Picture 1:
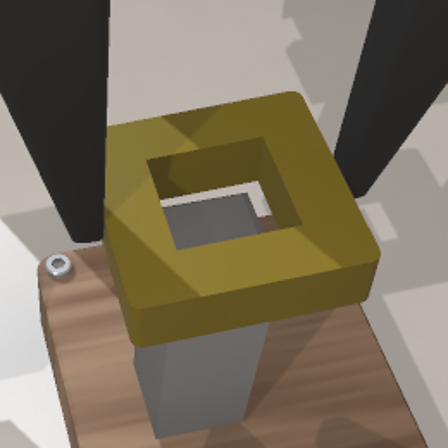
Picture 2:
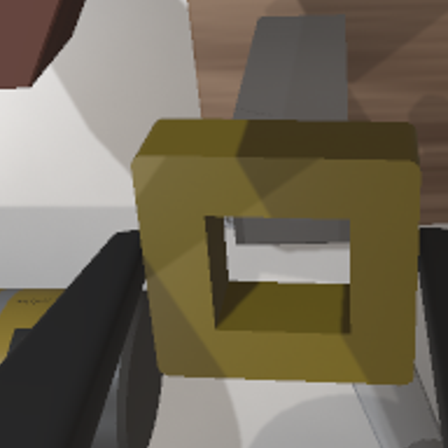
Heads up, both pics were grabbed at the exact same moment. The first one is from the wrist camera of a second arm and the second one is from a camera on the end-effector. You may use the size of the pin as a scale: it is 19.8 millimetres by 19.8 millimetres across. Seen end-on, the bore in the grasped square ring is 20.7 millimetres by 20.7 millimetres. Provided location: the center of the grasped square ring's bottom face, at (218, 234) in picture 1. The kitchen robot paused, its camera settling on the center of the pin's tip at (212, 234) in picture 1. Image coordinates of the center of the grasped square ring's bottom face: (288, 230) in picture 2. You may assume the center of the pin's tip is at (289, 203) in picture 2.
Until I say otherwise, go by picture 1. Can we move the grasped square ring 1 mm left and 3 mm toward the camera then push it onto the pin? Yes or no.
No. That move goes the wrong way. Tilt the grasped square ring's rear end 4° right, pivoting on its leading end. Shift the grasped square ring 1 mm left and 3 mm away from the camera. Then slide it straight on.

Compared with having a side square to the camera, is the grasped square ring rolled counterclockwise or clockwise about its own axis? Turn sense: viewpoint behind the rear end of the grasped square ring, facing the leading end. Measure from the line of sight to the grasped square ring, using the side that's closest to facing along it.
Counterclockwise
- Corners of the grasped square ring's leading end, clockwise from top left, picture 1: (83, 175), (292, 134), (372, 301), (132, 351)
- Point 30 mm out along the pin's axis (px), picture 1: (233, 110)
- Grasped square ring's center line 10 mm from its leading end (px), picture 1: (221, 195)
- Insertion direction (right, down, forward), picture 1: [0.02, 0.57, 0.82]
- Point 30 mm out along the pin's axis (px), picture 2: (275, 349)
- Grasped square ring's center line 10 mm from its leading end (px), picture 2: (280, 272)
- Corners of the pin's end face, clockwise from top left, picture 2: (237, 163), (336, 160), (339, 241), (245, 243)
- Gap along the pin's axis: 3 mm
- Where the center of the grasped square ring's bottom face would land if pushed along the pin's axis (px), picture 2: (289, 216)
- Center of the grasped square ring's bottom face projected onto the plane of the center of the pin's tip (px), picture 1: (216, 246)

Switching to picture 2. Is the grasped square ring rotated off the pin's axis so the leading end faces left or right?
Right

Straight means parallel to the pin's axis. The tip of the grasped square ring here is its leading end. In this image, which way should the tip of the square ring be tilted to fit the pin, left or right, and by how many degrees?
Left, 3 degrees
